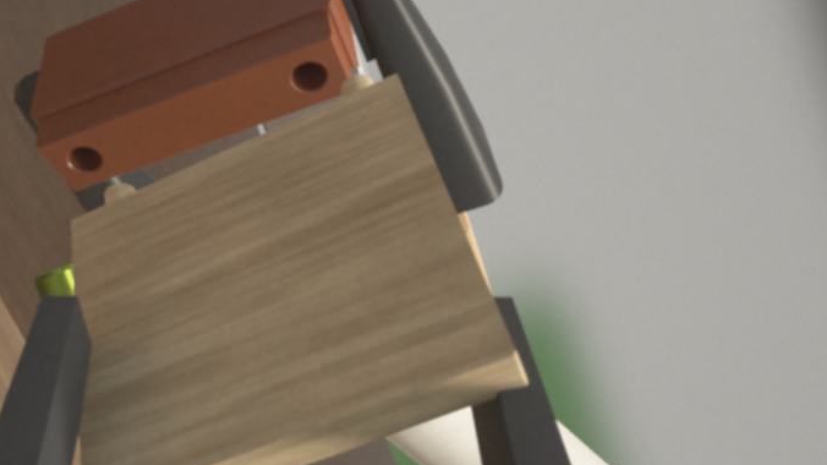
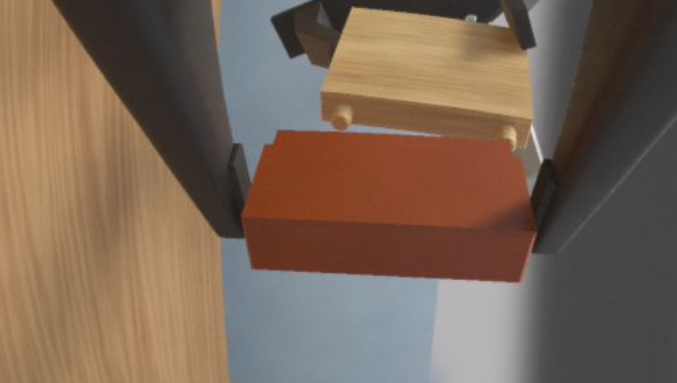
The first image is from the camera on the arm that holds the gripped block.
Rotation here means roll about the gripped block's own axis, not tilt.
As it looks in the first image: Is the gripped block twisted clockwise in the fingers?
no
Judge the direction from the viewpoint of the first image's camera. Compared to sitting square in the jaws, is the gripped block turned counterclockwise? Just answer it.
yes
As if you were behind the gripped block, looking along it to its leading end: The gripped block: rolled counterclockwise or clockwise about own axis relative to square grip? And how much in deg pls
counterclockwise, 23 deg
